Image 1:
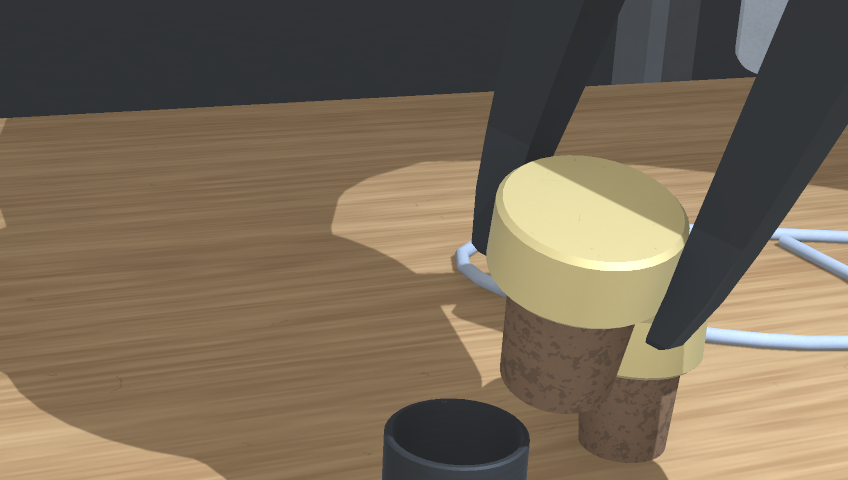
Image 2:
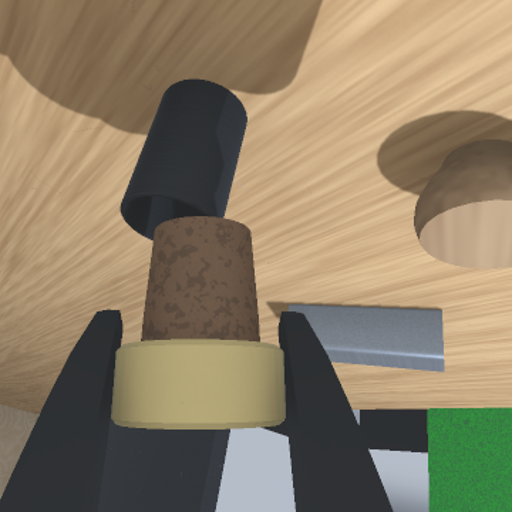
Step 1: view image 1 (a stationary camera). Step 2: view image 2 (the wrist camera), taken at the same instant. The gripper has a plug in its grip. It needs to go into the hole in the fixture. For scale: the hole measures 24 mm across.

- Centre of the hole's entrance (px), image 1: [457, 431]
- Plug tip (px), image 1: [556, 374]
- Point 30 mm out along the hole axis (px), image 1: [467, 277]
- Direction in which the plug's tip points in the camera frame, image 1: [-0.11, 0.80, 0.59]
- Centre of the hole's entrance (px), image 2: [169, 223]
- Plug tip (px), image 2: [203, 233]
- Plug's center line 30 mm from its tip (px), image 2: [200, 379]
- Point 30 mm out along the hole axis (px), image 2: [134, 336]
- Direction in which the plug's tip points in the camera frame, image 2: [0.00, -0.94, 0.33]
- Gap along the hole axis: 9 mm
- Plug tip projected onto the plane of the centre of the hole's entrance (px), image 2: [212, 198]
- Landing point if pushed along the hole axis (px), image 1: [551, 419]
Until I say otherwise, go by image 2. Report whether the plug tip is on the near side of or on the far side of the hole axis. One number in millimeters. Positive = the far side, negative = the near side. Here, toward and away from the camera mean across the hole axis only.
-17
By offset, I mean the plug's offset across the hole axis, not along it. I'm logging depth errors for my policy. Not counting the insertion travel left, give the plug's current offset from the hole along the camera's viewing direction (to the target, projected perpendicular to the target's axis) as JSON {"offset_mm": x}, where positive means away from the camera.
{"offset_mm": -17}
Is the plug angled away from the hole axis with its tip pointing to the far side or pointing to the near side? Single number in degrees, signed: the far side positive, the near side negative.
-8.7
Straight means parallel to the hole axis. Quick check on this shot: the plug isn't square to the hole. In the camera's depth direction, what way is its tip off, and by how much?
Toward the camera, 8.7°
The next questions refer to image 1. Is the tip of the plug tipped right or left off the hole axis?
Left
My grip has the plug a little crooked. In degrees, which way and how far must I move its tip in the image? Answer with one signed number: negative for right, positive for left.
-5.0°
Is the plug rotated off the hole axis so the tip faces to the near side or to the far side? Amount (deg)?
Far side, 15.2°
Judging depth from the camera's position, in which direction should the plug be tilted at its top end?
Away from the camera's position
